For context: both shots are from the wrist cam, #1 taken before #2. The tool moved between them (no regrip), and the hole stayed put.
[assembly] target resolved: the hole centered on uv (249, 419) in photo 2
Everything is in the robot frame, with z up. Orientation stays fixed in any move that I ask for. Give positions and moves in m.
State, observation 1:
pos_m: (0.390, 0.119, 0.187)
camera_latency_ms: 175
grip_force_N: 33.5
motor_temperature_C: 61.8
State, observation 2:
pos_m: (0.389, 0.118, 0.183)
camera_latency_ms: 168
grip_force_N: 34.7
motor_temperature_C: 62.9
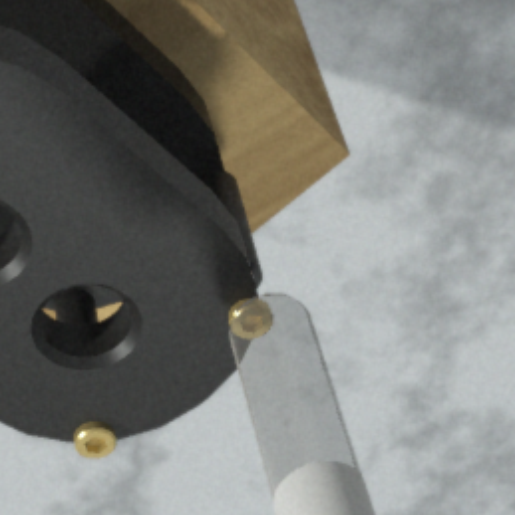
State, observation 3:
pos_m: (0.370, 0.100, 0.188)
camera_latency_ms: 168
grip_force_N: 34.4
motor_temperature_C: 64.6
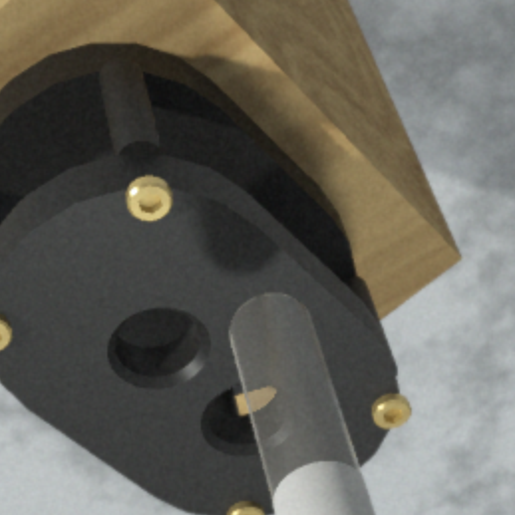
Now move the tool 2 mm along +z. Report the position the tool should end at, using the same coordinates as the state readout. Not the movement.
(0.370, 0.100, 0.190)
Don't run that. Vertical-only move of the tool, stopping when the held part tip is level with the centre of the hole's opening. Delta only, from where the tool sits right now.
(0.000, 0.000, -0.010)
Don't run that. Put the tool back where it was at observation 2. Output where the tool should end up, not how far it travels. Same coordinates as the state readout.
(0.389, 0.118, 0.183)
